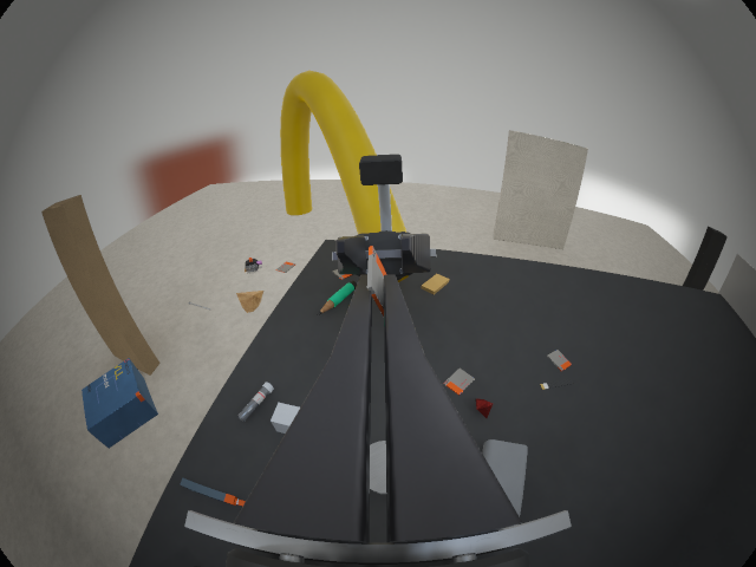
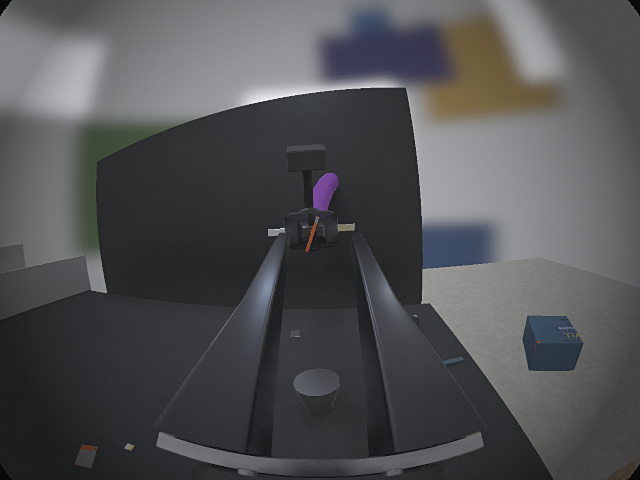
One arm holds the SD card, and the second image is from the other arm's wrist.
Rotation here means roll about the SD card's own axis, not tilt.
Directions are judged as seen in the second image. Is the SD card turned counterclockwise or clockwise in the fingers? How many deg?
22° clockwise

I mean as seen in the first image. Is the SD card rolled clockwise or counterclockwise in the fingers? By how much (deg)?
22° counterclockwise

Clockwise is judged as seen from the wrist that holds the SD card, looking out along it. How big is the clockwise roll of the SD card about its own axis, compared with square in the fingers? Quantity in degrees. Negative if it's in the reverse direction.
-22

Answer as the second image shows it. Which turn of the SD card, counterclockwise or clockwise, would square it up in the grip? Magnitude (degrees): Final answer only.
22° counterclockwise
